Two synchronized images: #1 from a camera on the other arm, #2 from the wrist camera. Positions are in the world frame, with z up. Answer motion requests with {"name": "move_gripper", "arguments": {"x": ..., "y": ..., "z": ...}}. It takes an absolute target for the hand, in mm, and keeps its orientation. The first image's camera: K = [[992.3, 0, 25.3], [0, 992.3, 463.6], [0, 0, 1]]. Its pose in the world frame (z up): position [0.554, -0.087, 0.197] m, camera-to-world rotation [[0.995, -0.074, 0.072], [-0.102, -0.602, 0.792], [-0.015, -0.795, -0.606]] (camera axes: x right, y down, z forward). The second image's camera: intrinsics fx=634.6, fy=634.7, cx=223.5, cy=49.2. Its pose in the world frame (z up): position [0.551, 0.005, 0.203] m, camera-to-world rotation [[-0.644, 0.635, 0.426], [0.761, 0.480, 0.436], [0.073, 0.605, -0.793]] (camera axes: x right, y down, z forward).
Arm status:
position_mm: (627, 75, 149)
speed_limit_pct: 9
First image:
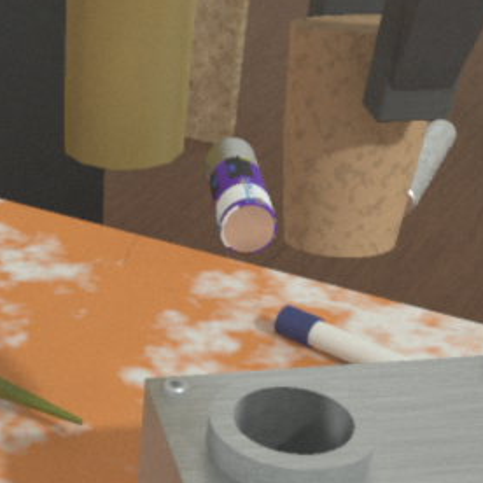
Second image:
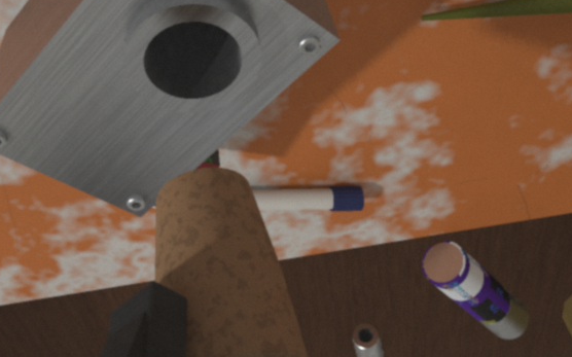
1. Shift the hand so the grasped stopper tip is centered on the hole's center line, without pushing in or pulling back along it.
{"name": "move_gripper", "arguments": {"x": 623, "y": 70, "z": 149}}
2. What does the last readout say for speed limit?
9%
